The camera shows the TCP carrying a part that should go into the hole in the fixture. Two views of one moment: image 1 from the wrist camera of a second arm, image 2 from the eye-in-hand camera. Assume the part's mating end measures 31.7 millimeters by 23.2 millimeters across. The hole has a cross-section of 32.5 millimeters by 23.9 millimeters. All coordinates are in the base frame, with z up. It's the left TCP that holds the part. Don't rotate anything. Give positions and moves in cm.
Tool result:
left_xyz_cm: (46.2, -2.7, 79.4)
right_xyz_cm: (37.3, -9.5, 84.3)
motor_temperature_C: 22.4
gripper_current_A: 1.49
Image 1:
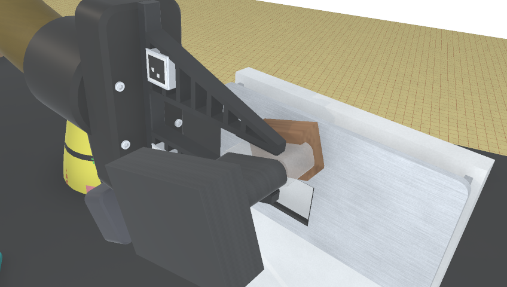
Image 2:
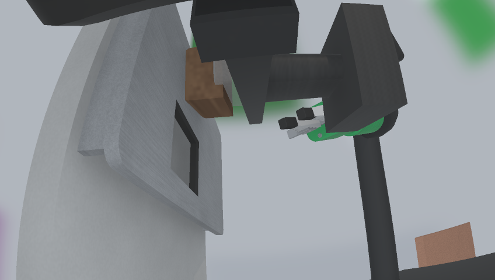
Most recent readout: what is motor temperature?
22.4 C

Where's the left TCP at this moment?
(46.2, -2.7, 79.4)
